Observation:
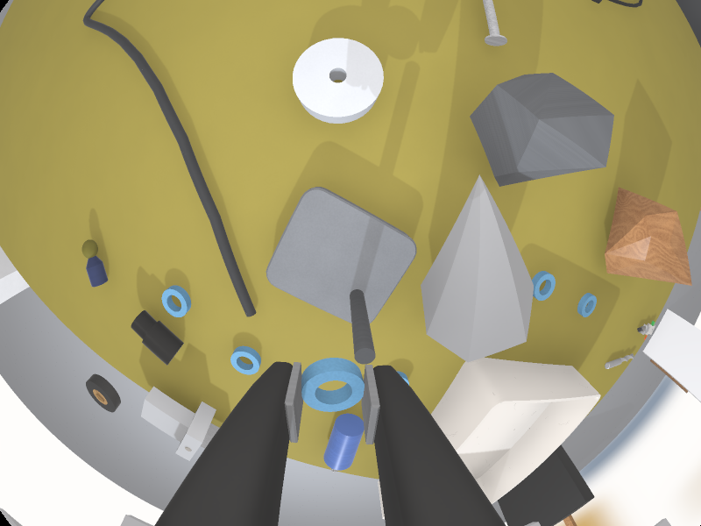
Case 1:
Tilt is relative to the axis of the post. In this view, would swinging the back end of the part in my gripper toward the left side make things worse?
No
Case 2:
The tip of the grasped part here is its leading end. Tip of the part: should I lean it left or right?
Right.
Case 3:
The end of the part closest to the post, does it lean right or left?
It leans left.
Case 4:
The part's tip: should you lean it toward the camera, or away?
away
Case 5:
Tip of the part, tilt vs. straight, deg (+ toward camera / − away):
3°
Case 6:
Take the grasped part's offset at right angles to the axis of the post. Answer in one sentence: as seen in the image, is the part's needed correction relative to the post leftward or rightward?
Its needed correction is rightward.
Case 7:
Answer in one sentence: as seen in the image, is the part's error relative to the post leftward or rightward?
Its error is leftward.
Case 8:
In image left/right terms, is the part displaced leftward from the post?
Yes
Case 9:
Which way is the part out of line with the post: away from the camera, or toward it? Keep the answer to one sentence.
It is out of line away from the camera.
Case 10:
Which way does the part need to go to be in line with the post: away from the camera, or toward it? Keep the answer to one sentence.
It needs to go toward the camera.
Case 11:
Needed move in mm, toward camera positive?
2 mm
